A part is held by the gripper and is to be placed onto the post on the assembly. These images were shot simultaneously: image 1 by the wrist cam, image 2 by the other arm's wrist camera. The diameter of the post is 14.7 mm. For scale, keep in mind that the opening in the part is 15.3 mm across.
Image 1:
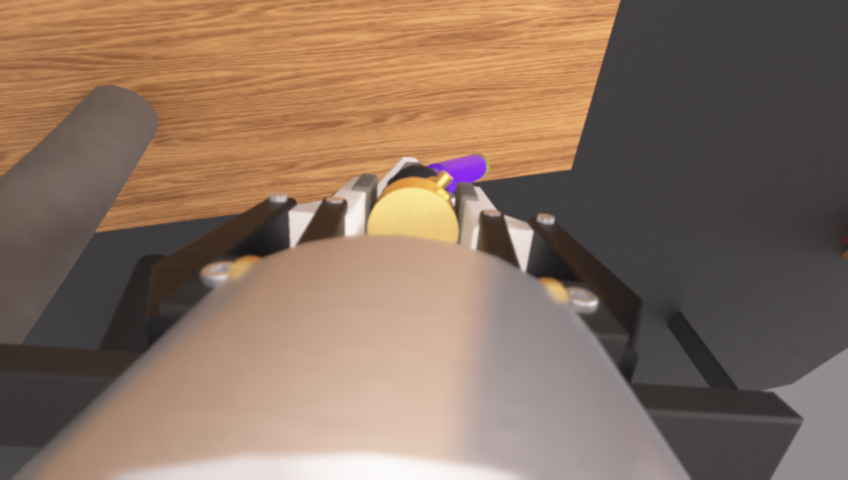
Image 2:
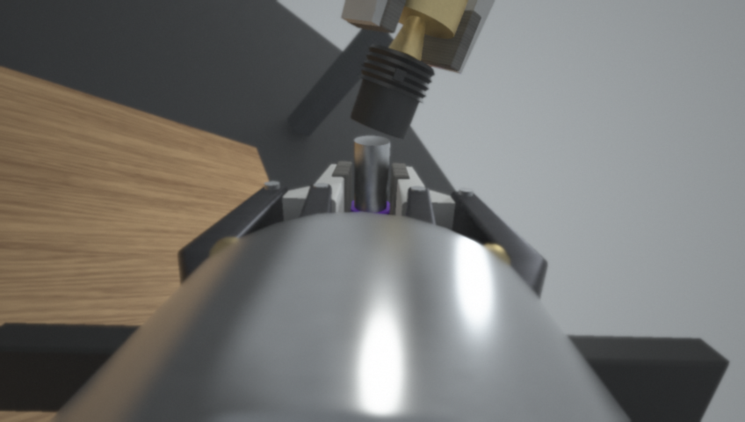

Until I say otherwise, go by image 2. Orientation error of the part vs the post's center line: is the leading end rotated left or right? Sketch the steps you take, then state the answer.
Leading end at (377, 128)
30 mm back along its center line: (405, 52)
If it were straight, that would be at (380, 46)
The difference has a component of 25.5 px right
At about 2.66 px/mm, that's 25.5 / 2.66 = 9.6 mm
Its tail end leans asin(9.6 / 30) = 19° that way, so its leading end points left
=> left
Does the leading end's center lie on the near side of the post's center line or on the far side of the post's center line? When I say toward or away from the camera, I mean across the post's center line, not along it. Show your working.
Image 2: leading end at (377, 128), post at (372, 140)
Image 1: leading end at (417, 190), post at (415, 188)
Let g be the gap along the axis, d the offset away from image 2's camera, and s the offset to the right in image 2
s ≈ 2.1 mm
In image 2 it looks 5.1 mm out along the axis: 0.96 g + 0.27 d = 5.1
In image 1 it looks -0.8 mm out along the axis: 0.39 g - 0.81 d - 0.43 s = -0.8
Solving: g = 4.7 mm, d = 2.1 mm
=> far side
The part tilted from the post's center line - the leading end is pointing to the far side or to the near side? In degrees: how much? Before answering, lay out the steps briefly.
If it were straight, the part would be seen about 77° from end-on
It's seen about 85° from end-on
Its tail end leans 85 - 77 = 8° to the far side, so its leading end points to the near side
=> near side, 8 deg
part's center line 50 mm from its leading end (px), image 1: (413, 225)
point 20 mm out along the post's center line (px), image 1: (398, 195)
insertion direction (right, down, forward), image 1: [0.32, -0.25, 0.91]
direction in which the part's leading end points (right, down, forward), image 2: [-0.35, 0.89, 0.29]
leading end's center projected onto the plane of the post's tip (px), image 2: (377, 139)
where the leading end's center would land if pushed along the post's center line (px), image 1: (421, 188)
